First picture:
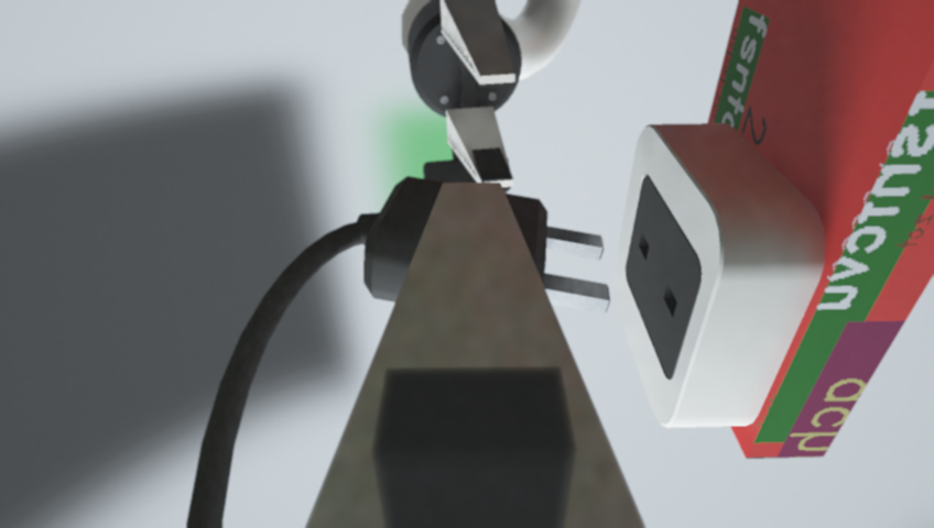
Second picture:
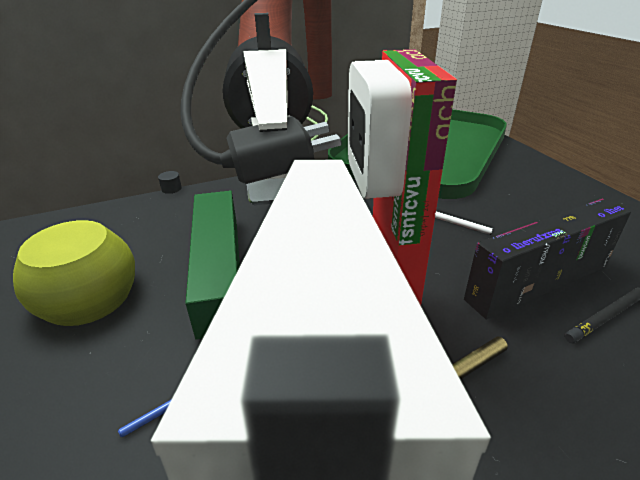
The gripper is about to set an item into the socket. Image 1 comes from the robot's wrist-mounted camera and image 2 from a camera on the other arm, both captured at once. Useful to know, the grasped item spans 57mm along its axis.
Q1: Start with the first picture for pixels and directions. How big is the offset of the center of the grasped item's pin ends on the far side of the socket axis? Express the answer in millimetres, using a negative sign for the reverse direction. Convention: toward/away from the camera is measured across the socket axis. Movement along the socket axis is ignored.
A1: 0
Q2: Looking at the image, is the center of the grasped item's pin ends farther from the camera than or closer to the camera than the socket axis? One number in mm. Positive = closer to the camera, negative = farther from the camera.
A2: 0
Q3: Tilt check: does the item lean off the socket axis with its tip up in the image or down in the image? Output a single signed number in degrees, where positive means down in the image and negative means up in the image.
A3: 11
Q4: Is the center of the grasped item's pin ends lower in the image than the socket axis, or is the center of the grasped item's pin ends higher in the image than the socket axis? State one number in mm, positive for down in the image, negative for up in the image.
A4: 0
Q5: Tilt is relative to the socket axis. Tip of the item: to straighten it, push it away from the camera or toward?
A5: Away
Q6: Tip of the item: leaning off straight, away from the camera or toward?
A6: Toward
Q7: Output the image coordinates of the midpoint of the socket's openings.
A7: (656, 271)
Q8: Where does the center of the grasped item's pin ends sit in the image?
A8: (604, 271)
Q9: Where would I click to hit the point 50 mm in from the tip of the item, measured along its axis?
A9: (407, 236)
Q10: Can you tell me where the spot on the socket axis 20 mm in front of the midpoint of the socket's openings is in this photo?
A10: (575, 272)
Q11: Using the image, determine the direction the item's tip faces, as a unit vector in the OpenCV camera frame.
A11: [0.98, 0.18, -0.04]
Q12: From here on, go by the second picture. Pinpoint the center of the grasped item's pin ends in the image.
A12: (333, 132)
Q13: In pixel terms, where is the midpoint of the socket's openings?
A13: (356, 131)
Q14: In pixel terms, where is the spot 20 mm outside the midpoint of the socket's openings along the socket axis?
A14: (320, 133)
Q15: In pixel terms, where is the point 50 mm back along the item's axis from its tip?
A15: (244, 155)
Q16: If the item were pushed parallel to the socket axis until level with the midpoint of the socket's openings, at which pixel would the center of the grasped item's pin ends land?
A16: (356, 131)
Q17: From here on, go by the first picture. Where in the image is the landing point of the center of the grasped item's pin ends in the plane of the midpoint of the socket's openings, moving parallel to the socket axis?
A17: (655, 271)
